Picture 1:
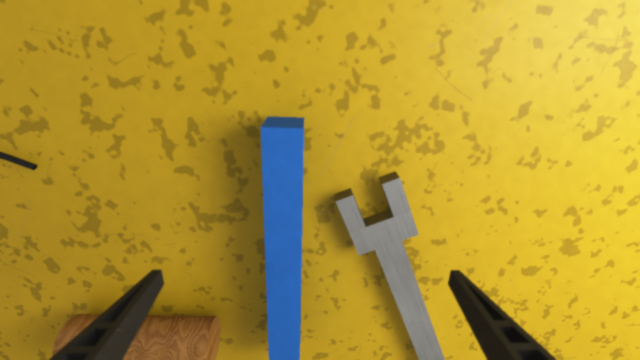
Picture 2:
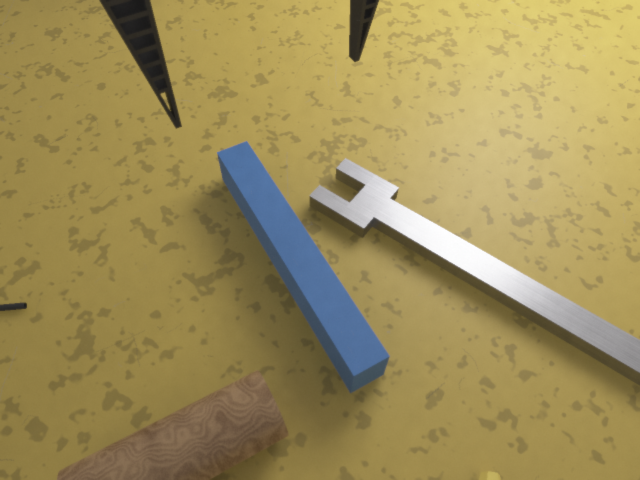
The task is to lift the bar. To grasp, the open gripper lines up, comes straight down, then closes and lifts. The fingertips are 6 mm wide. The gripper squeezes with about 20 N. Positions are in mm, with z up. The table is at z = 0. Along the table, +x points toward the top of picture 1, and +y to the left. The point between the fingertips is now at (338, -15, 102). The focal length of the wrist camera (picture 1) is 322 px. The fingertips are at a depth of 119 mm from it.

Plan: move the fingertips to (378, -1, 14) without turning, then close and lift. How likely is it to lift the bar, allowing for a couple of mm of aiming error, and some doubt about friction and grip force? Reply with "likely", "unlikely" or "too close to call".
likely

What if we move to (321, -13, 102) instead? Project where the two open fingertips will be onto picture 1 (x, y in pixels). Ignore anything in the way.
(166, 314) and (437, 313)

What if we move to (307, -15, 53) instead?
(211, 264) and (405, 264)

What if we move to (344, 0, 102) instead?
(118, 265) and (411, 266)

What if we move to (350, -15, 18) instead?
(219, 167) and (396, 170)

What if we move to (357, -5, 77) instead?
(156, 202) and (410, 204)

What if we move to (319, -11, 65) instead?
(194, 259) and (406, 259)

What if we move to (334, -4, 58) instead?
(179, 226) and (392, 227)

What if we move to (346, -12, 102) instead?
(150, 260) and (444, 260)
